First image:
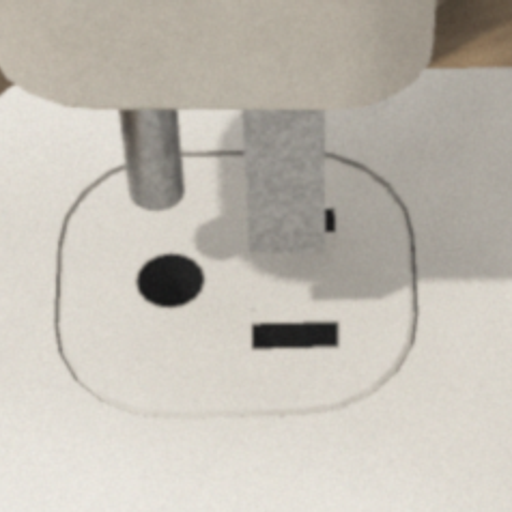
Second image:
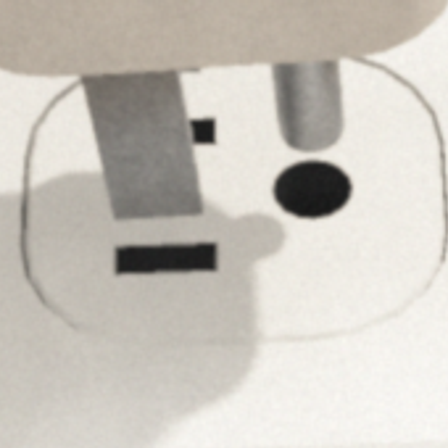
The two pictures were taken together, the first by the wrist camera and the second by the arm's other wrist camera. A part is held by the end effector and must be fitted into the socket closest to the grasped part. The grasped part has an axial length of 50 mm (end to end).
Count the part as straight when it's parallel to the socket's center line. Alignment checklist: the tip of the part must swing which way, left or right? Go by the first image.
right
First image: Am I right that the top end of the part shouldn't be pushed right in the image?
Yes
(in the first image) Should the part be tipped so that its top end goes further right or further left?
left
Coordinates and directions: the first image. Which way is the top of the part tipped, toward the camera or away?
away
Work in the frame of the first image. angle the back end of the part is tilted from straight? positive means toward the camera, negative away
-5°
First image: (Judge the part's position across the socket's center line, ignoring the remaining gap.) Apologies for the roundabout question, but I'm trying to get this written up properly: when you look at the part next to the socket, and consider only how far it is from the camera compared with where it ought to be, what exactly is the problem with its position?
It's too far from the camera
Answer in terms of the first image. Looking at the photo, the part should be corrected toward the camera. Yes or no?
Yes
